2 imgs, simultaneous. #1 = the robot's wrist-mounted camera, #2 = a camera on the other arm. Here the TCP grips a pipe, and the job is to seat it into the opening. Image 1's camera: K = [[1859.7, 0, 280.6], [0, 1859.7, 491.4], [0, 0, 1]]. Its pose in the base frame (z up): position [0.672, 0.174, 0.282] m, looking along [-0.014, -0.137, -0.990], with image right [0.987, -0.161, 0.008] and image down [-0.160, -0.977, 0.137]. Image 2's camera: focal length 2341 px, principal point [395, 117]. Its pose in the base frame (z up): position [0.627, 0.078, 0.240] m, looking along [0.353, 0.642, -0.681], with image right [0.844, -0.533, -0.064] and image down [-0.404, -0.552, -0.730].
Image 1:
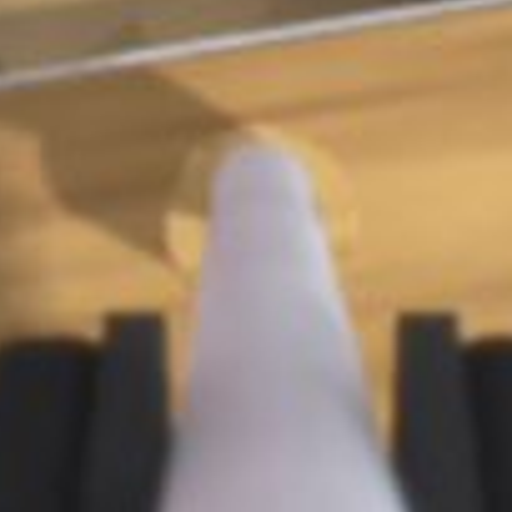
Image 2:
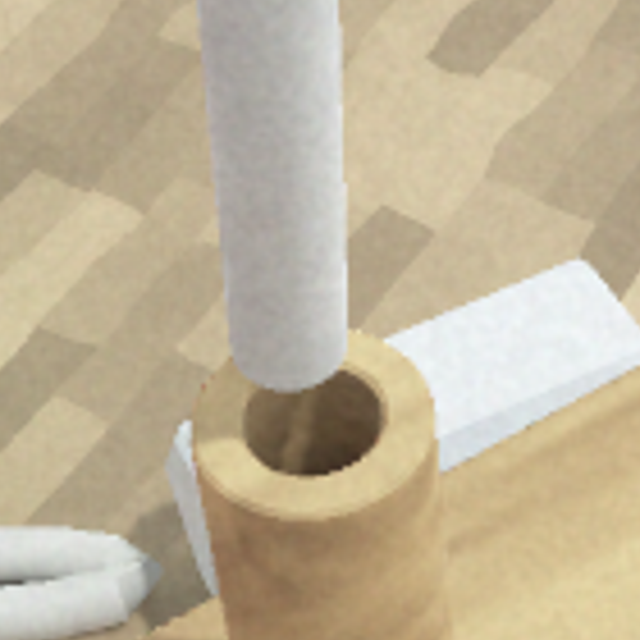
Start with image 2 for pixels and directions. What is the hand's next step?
Swing the pipe's rear end 3° to the left and 7° away from the viewer, pivoting on its tip. Shift the pipe 0.8 mm to the right and 2.9 mm toward the viewer. Then push it straight in.
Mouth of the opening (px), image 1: [260, 224]
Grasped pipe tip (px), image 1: [259, 188]
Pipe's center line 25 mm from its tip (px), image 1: [262, 227]
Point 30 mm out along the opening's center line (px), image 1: [259, 222]
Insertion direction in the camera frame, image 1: [-0.01, -0.14, 0.99]
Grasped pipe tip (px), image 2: [288, 340]
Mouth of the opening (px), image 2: [311, 416]
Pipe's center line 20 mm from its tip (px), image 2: [277, 159]
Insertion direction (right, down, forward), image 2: [0.06, 0.73, 0.68]
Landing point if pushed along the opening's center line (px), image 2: [295, 386]
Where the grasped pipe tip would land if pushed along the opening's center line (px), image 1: [260, 190]
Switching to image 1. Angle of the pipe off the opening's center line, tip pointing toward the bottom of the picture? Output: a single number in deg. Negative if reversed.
-8
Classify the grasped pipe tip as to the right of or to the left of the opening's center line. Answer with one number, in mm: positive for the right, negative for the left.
0.0
